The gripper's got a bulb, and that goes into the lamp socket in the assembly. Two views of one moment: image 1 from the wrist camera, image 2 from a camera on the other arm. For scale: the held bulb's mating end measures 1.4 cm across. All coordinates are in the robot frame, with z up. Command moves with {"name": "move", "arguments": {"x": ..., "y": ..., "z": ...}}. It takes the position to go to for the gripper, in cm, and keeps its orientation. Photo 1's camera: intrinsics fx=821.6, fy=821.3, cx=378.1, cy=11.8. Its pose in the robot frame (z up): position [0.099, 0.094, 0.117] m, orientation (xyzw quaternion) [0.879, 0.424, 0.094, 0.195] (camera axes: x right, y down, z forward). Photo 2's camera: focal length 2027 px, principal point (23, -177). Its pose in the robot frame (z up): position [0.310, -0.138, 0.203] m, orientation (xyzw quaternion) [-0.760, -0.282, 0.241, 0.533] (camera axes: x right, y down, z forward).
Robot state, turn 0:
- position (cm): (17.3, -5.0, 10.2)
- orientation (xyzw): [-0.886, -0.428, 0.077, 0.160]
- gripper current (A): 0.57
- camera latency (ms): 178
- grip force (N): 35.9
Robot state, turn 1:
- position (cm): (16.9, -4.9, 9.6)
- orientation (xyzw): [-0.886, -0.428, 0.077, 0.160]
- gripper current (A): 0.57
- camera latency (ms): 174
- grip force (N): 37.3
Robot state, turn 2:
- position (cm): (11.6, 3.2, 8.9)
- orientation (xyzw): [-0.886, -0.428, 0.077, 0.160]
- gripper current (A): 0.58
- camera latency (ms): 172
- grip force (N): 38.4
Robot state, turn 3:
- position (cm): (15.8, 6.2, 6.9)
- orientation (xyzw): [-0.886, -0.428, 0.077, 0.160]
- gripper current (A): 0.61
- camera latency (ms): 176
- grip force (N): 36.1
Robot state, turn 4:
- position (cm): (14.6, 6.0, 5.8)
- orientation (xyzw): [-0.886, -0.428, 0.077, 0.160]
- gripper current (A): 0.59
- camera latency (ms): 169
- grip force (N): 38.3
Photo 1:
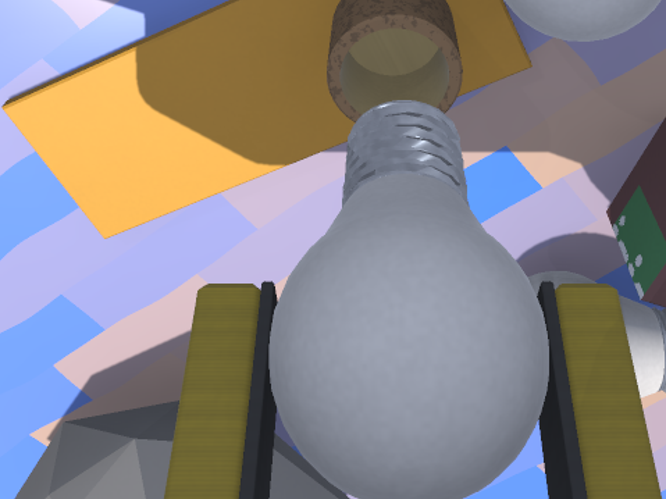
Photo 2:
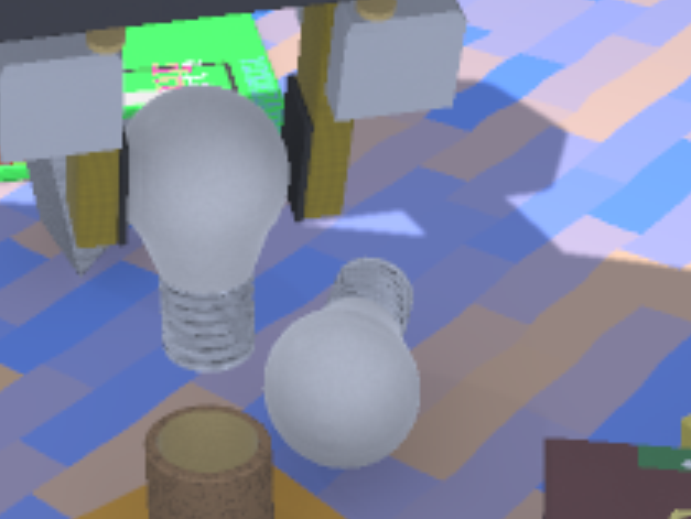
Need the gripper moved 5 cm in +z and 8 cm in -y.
{"name": "move", "arguments": {"x": 14.6, "y": -2.0, "z": 10.8}}
